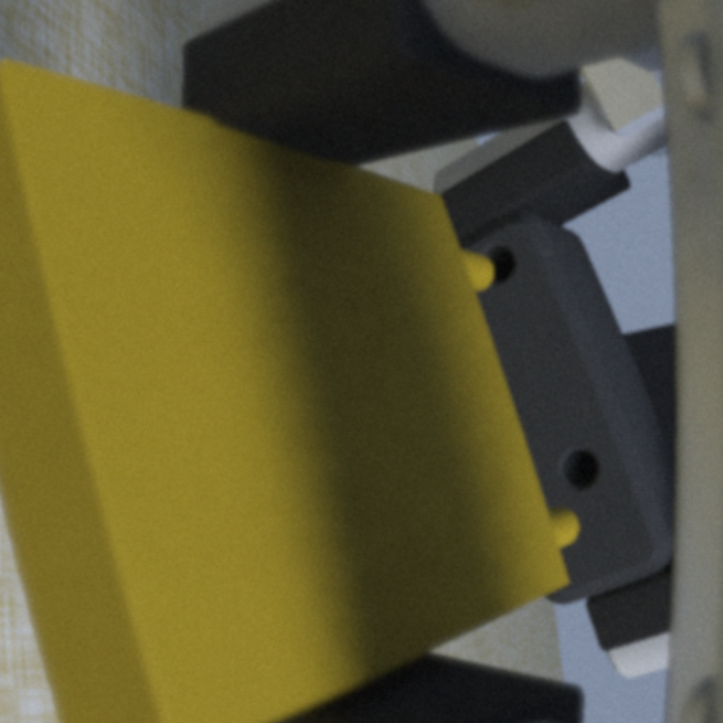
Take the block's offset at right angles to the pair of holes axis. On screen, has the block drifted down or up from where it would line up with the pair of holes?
Down
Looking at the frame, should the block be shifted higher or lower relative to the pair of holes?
Higher
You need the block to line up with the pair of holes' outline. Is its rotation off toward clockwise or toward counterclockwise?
It's off toward clockwise.
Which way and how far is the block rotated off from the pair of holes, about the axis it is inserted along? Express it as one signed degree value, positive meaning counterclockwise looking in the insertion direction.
-3°
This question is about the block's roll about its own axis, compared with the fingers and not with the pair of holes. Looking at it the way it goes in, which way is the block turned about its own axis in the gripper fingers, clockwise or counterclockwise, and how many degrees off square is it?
19° counterclockwise
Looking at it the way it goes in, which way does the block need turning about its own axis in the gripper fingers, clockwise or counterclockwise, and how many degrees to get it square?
19° clockwise
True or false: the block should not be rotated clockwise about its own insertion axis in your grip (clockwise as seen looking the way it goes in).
False
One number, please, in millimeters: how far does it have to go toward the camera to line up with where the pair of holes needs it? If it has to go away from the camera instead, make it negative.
-8 mm
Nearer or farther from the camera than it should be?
nearer
